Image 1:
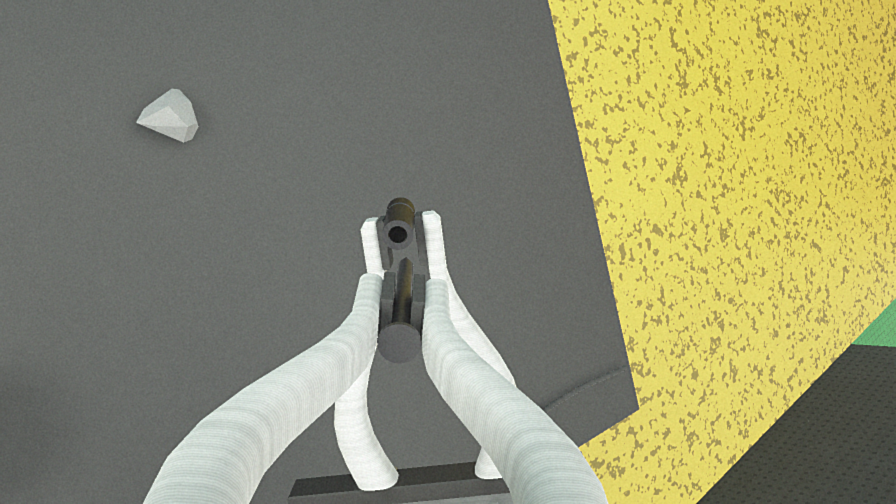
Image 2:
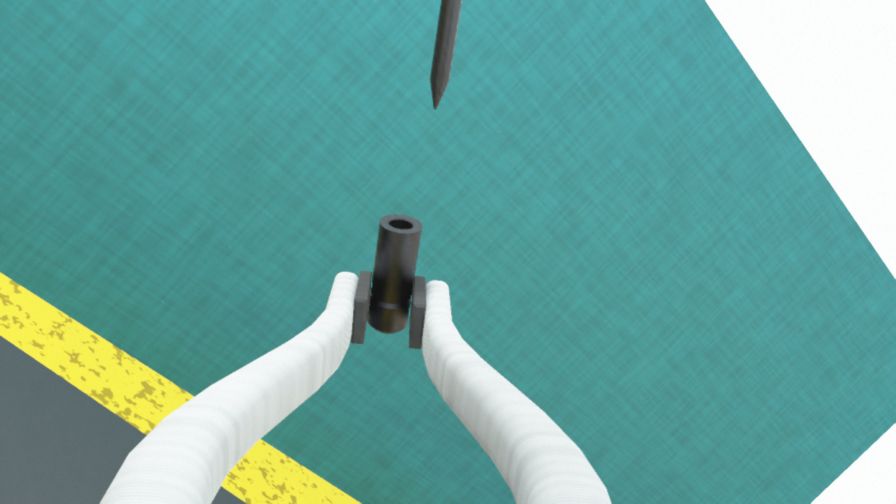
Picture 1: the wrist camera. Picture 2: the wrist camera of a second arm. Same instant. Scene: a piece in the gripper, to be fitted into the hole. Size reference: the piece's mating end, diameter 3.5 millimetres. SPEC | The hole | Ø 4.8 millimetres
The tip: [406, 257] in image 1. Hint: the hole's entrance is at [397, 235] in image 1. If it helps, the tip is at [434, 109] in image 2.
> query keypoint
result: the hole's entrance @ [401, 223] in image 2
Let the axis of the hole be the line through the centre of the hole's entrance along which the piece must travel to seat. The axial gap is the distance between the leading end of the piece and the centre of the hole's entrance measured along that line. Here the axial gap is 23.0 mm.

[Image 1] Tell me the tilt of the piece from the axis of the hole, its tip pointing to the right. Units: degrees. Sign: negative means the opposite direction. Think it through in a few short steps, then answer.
Tip at [406, 257]
30 mm back along its center line: [401, 311]
If it were straight, that would be at [401, 311]
The difference has a component of 0.0 px to the right
At about 5.09 px/mm, that's 0.0 / 5.09 = 0.0 mm
Its tail end leans asin(0.0 / 30) = 0° that way
Answer: 0

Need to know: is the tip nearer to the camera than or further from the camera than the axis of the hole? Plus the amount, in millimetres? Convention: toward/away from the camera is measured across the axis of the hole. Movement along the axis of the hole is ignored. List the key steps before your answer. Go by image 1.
Image 1: tip at [406, 257], hole at [397, 235]
Image 2: tip at [434, 109], hole at [401, 223]
Let g be the gap along the axis, d the offset away from image 1's camera, and s the offset to the right in image 1
s ≈ 2.7 mm
In image 1 it looks 5.1 mm out along the axis: 0.32 g + 0.95 d - 0.02 s = 5.1
In image 2 it looks 21.6 mm out along the axis: 0.91 g - 0.41 d - 0.09 s = 21.6
Solving: g = 23.0 mm, d = -2.3 mm
Answer: nearer, 2.3 mm

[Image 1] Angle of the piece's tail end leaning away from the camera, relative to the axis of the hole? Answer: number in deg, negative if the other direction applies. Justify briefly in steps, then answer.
Tip at [406, 257]
30 mm back along its center line: [401, 311]
If it were straight, that would be at [401, 311]
The difference has a component of 0.0 px further from the camera
At about 4.62 px/mm, that's 0.0 / 4.62 = 0.0 mm
Its tail end leans asin(0.0 / 30) = 0° that way
Answer: 0

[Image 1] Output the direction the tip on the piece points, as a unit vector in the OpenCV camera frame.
[-0.03, -0.34, 0.94]

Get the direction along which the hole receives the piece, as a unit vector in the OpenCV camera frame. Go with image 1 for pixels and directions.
[-0.03, -0.34, 0.94]

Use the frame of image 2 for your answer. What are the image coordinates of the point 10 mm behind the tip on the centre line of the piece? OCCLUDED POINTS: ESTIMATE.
[443, 53]

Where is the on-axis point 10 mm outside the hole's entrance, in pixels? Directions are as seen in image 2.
[407, 176]

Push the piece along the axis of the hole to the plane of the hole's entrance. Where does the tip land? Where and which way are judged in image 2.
[417, 222]

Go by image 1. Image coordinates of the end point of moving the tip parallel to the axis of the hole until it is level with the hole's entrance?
[408, 227]
